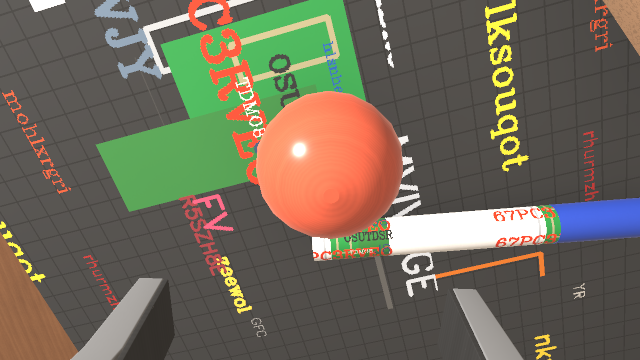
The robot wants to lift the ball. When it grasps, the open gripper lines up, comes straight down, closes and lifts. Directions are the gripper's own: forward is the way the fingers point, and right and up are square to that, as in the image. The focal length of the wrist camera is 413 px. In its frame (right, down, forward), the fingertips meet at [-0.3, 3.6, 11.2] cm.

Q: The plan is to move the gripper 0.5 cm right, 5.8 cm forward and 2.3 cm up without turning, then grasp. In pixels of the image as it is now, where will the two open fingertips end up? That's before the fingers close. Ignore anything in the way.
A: [230, 155] and [423, 163]

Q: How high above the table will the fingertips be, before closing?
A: 1.4 cm

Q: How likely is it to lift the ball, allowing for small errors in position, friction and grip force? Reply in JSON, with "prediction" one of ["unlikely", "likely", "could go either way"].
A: {"prediction": "likely"}
